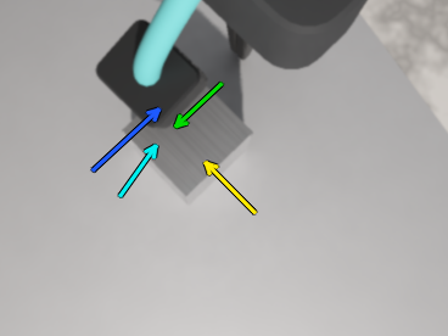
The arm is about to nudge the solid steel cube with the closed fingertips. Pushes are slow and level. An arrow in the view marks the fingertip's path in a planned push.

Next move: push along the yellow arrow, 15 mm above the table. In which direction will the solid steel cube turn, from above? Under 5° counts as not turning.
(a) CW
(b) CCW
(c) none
c
